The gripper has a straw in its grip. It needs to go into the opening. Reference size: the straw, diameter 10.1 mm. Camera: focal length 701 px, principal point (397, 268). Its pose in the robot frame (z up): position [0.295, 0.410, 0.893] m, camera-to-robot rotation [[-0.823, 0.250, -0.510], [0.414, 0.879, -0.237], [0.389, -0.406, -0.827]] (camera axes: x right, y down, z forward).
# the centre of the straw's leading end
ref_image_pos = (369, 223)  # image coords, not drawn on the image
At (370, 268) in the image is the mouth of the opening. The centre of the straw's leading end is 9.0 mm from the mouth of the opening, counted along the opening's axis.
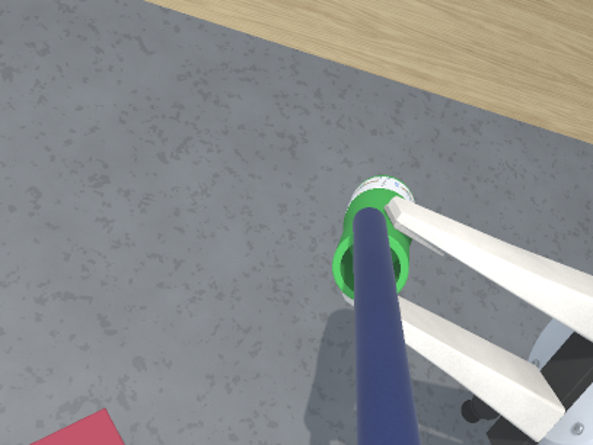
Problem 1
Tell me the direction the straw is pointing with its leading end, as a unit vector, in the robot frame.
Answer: [-0.51, -0.57, -0.64]
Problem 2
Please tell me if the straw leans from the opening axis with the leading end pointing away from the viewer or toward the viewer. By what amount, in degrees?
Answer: 3° toward
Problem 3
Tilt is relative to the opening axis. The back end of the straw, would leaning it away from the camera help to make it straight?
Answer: No
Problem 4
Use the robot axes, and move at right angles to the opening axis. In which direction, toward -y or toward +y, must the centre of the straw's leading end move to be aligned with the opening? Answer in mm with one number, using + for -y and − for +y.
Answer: -13.0
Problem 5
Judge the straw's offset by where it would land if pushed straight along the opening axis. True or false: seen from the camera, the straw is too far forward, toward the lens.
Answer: True
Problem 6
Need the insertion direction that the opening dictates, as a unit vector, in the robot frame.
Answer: [-0.58, -0.49, -0.65]
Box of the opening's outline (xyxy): [340, 239, 400, 296]
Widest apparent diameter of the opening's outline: 61 px
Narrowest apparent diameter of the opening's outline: 57 px
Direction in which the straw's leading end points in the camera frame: [-0.06, -0.37, 0.93]
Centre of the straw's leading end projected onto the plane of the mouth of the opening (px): (371, 216)
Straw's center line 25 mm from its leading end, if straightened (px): (363, 246)
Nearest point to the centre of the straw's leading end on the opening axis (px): (368, 277)
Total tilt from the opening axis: 7°
